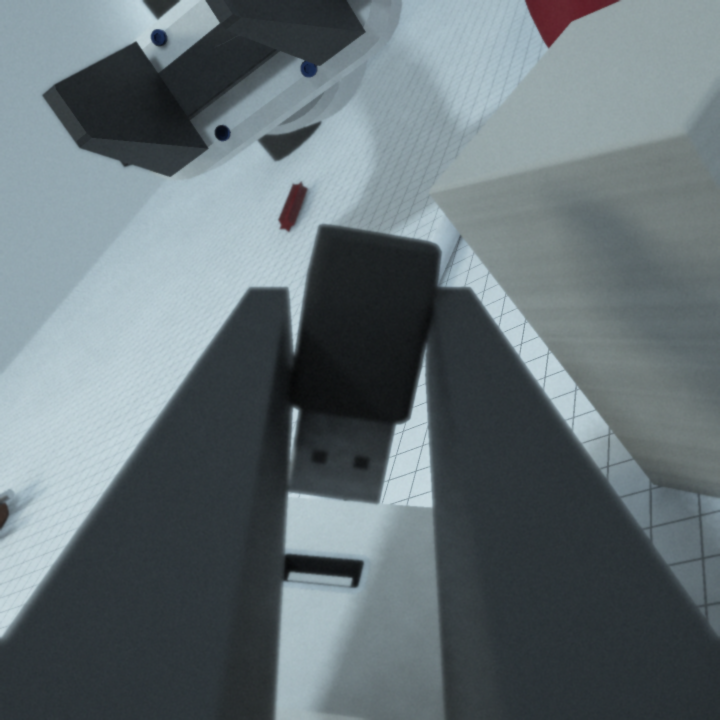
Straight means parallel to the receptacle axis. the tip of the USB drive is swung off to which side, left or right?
left
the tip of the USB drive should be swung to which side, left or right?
right
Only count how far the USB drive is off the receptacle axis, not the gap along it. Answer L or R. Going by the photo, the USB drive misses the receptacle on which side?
R
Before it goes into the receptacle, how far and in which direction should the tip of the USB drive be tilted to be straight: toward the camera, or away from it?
15° away from the camera
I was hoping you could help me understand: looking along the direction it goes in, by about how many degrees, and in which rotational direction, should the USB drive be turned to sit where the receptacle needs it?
13° clockwise
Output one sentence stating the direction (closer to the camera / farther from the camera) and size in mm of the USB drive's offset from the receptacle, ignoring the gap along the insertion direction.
The USB drive is 4 mm closer to the camera.
